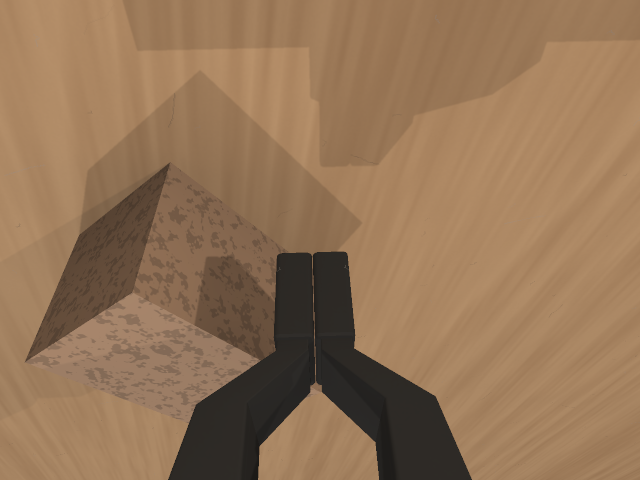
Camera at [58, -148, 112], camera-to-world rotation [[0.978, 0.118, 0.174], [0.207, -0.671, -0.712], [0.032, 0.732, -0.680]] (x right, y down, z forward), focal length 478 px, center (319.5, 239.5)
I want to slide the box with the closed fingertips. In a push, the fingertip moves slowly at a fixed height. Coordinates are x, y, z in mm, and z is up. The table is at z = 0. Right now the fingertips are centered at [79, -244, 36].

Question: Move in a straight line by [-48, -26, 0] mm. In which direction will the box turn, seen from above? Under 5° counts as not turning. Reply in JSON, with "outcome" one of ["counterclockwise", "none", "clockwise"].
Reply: {"outcome": "counterclockwise"}

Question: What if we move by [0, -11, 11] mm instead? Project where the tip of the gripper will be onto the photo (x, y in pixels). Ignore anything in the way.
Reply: [305, 341]

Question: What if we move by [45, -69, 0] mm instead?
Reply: [394, 404]
